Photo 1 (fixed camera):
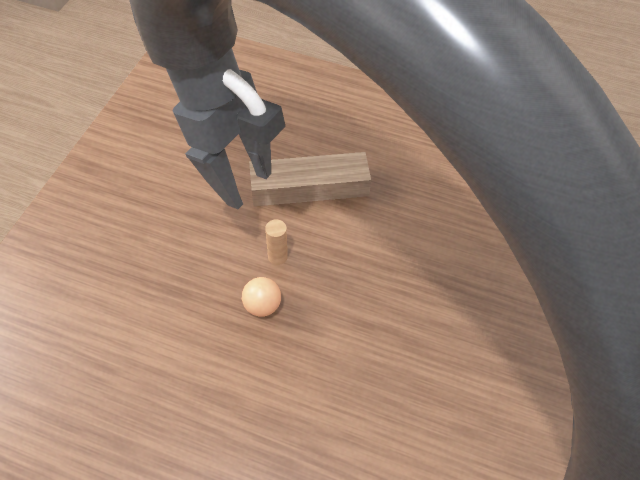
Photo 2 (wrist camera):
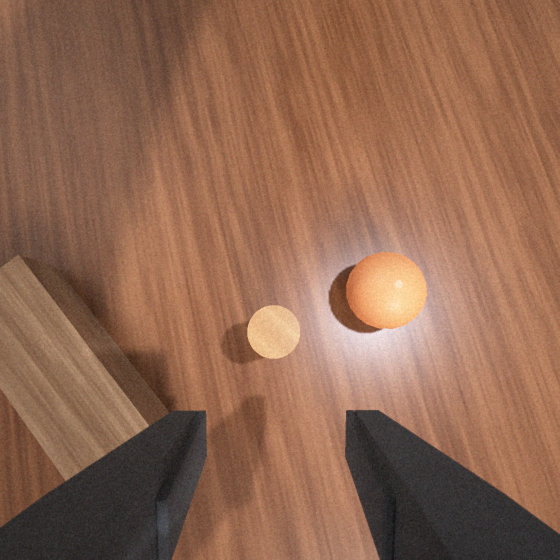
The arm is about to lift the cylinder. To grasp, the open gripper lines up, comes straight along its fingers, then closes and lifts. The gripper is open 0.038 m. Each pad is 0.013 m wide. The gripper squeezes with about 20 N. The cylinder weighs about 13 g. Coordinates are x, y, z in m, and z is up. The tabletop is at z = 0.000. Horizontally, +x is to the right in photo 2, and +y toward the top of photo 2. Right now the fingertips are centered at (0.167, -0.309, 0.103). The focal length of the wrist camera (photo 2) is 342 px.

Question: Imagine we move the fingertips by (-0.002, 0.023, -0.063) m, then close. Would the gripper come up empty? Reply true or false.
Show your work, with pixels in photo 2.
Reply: Open fingertips: (231, 346) and (313, 346)
Their height above the table: 0.040 m
Way in: clear.
The fingers overlap it by 0.018 m from their tips.
Width at the pads: 0.021 m
Once gripped, the pads press on it about 5° from head-on.
Weight: about 13 g
Center of mass: (274, 333)
The pads can hold that.
Answer: false

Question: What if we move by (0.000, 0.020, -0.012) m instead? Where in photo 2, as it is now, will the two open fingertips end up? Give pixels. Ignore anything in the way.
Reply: (217, 355) and (335, 355)

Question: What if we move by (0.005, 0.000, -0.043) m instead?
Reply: (240, 405) and (336, 405)

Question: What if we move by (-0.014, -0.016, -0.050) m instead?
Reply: (196, 441) and (288, 441)

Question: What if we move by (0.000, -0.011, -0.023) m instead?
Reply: (220, 449) and (333, 449)
